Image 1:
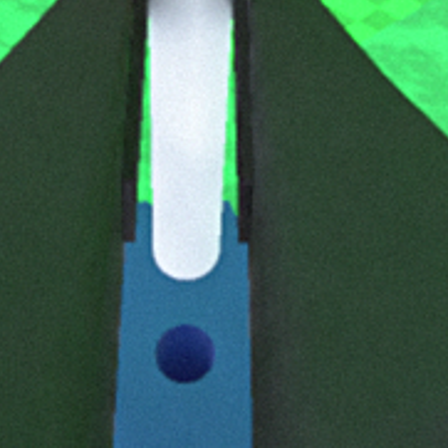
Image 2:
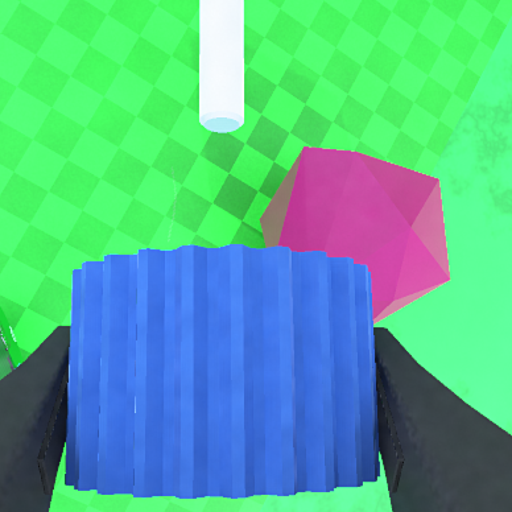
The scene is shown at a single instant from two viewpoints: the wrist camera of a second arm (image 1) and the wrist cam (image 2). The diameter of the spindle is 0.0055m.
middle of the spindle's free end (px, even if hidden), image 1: (186, 251)
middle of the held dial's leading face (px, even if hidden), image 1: (185, 353)
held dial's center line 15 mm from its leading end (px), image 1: (184, 418)
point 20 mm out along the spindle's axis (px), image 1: (184, 357)
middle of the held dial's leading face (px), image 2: (222, 279)
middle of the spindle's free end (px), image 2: (221, 125)
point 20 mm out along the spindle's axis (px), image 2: (222, 285)
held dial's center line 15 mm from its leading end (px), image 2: (223, 409)
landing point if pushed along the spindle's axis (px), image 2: (222, 125)
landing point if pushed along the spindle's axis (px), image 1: (187, 252)
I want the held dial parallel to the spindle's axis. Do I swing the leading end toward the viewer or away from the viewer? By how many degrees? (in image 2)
0°
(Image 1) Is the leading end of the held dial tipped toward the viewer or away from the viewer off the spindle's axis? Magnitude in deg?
0°
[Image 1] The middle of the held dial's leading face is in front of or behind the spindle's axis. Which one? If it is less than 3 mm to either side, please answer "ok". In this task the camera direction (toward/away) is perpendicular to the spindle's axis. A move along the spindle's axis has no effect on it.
ok
